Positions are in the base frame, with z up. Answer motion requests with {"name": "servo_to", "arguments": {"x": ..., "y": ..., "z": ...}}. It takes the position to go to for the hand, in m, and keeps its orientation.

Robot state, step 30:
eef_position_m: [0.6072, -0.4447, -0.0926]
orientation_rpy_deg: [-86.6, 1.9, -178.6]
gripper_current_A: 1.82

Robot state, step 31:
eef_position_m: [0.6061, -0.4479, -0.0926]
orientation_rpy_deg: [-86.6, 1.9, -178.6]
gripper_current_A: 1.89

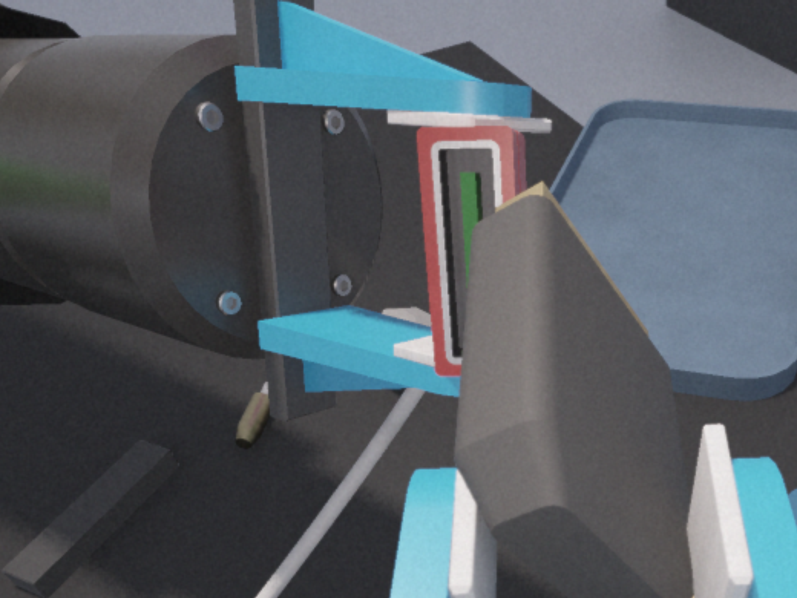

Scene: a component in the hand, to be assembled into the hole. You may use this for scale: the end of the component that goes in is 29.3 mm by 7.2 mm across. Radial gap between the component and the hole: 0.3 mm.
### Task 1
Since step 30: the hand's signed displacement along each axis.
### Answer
[-0.0011, -0.0032, 0.0000]

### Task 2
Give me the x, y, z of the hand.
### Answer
[0.6061, -0.4479, -0.0926]
